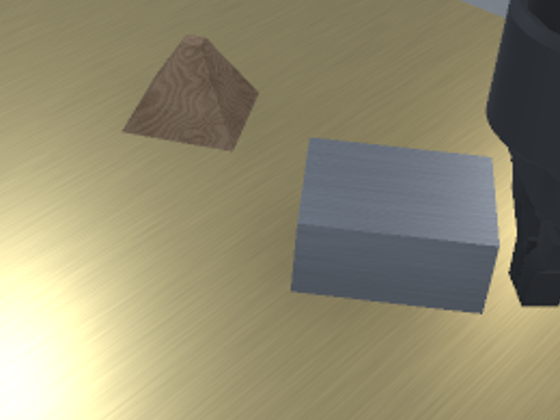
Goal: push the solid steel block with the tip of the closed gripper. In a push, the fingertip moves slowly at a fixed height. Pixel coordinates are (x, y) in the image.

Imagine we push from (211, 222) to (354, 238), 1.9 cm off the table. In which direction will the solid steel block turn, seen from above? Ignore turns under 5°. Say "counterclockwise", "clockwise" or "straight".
counterclockwise
